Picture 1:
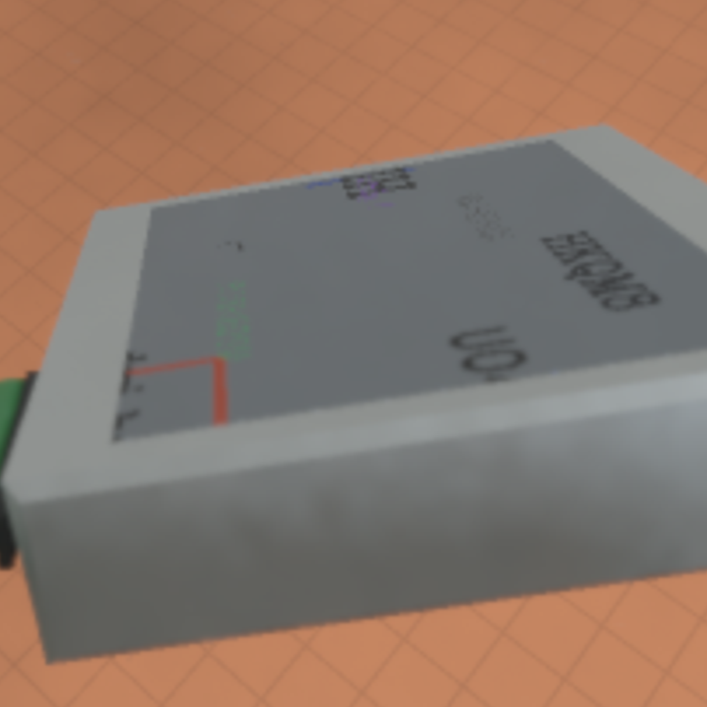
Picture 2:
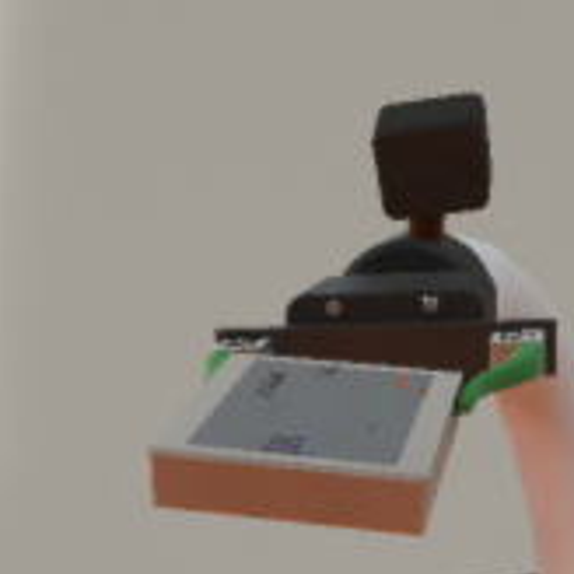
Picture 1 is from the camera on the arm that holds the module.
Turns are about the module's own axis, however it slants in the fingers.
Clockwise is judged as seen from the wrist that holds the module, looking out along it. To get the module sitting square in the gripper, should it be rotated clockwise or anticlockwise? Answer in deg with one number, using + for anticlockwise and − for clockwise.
-6.5
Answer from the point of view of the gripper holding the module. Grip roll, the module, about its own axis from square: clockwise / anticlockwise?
Anticlockwise
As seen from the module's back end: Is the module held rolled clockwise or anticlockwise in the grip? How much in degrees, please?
6.5° anticlockwise
